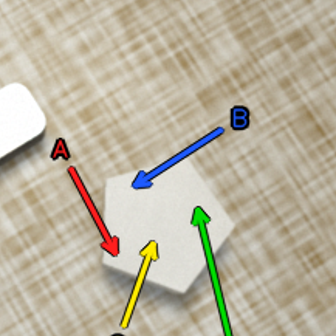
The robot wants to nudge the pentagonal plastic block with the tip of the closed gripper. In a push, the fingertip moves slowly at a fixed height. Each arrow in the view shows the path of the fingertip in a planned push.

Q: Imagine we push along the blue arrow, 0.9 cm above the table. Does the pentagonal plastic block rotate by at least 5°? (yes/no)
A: yes

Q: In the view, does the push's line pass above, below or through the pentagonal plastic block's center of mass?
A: Above it

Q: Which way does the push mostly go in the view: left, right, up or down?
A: left
